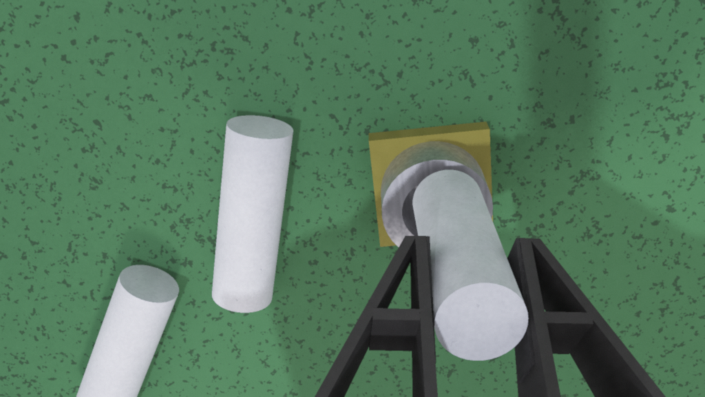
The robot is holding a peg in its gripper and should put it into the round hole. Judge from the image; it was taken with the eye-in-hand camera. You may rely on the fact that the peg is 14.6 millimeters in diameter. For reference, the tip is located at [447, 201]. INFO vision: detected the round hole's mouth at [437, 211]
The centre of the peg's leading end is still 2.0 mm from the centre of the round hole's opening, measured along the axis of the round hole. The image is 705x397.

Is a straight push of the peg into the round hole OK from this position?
Not yet. Move the peg 3 mm left and 3 mm farther from the camera. Then guide it straight in.
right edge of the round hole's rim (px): [471, 204]
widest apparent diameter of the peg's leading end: 69 px
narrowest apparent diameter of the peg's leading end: 61 px
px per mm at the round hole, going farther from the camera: 4.2
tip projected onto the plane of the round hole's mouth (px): [446, 197]
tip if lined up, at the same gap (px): [438, 215]
